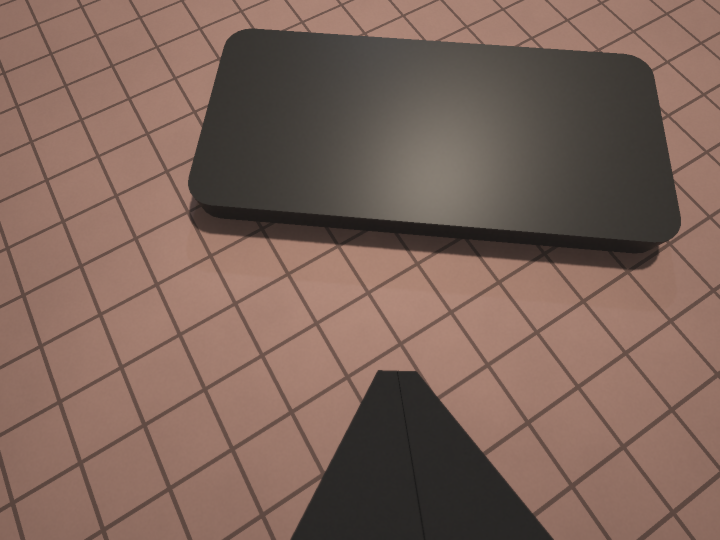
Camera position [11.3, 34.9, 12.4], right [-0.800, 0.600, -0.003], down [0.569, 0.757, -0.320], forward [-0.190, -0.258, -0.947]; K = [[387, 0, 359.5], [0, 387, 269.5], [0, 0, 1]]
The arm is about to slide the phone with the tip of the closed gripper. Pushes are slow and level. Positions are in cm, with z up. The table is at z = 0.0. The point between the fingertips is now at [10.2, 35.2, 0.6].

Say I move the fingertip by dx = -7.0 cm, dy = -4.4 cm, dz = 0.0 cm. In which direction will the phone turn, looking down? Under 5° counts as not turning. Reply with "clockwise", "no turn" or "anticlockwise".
anticlockwise

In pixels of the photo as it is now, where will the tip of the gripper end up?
[472, 160]

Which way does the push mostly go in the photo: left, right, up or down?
up

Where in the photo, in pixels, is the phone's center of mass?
[430, 132]

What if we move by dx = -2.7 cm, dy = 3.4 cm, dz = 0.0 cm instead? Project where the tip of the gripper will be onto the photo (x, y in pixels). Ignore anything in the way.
[544, 428]

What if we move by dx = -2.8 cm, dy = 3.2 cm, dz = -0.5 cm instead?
[534, 416]

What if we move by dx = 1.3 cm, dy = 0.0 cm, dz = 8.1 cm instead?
[357, 445]

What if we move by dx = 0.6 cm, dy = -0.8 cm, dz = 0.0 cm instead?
[362, 377]
